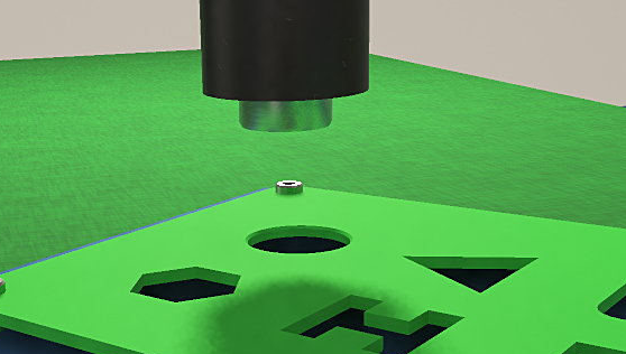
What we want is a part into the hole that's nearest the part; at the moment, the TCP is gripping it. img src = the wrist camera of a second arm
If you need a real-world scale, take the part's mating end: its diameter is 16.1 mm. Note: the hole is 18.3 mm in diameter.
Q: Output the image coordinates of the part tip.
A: [285, 124]
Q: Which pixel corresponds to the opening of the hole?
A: [298, 238]
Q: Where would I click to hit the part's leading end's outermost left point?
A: [241, 125]
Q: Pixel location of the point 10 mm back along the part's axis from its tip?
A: [284, 66]
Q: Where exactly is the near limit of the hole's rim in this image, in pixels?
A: [299, 253]
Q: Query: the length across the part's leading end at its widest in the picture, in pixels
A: 88
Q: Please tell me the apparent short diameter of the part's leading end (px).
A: 14
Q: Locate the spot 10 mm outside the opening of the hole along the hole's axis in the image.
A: [298, 184]
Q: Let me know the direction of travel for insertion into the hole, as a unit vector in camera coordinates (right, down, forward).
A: [0.03, 0.96, 0.29]
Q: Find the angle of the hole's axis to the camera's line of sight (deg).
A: 75
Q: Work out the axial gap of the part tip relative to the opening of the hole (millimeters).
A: 20.6
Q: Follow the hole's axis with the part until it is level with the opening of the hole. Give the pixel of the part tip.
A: [287, 239]
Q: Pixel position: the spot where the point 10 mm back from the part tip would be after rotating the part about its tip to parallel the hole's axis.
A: [284, 66]
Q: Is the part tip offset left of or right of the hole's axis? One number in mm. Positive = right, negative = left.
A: -2.1
